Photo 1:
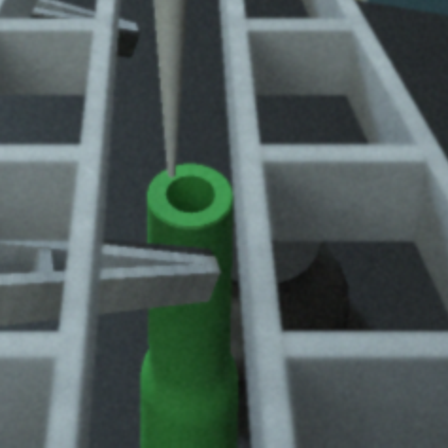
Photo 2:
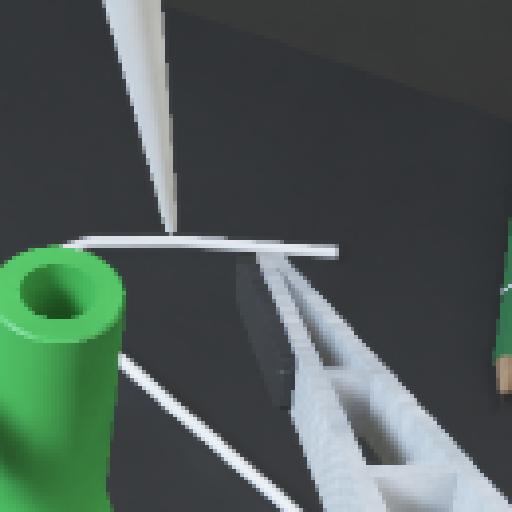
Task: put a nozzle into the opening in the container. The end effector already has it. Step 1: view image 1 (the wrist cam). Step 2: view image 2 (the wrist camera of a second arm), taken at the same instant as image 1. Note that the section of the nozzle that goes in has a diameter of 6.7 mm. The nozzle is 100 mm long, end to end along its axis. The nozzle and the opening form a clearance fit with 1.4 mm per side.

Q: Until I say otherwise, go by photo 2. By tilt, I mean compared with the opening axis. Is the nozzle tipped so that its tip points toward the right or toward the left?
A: Its tip points toward the right.
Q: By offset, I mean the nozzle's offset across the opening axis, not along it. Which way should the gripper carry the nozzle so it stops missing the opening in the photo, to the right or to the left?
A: It should carry it to the left.
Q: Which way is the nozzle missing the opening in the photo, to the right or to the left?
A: It's missing it to the right.
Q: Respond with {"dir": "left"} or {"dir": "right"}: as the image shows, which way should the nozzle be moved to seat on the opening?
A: {"dir": "left"}
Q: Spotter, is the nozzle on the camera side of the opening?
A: Yes
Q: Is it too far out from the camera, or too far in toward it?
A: Too far in toward the camera, 4.8 mm.
